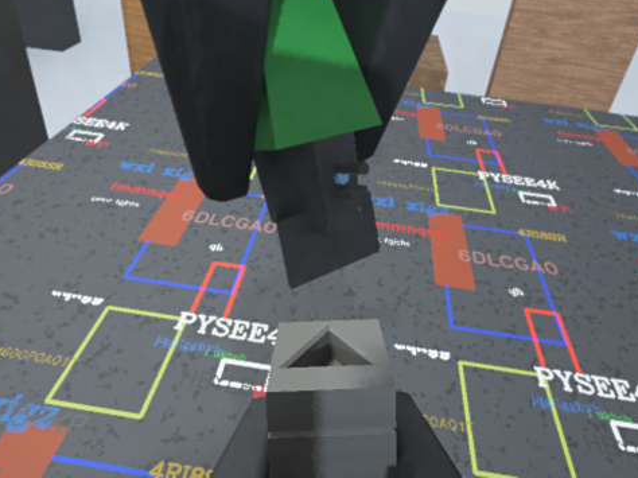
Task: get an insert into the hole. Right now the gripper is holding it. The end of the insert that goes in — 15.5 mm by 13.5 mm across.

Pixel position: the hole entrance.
(329, 350)

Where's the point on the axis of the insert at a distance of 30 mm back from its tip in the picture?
(280, 57)

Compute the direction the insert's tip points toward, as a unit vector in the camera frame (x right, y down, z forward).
[0.18, 0.98, 0.11]

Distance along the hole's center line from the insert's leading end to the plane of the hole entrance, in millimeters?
23.7 mm

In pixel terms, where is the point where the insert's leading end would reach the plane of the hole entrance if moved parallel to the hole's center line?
(325, 415)

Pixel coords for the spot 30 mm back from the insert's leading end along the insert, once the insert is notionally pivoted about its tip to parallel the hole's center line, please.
(314, 53)

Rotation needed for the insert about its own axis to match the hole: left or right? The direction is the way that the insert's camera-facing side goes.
left

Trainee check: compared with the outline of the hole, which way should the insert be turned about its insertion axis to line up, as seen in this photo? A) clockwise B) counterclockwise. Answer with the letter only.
A

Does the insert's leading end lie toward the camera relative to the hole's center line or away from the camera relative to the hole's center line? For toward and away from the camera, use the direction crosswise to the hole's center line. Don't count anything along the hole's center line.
toward

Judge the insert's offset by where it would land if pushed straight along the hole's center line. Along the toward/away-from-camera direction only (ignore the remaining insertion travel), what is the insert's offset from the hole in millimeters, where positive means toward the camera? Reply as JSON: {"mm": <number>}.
{"mm": 18.5}

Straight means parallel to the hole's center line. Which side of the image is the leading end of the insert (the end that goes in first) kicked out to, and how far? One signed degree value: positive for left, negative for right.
-9°

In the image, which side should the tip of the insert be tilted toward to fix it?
Left

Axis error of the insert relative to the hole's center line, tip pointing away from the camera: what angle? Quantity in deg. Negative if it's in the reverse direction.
0

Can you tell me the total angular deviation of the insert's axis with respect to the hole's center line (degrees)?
9 degrees
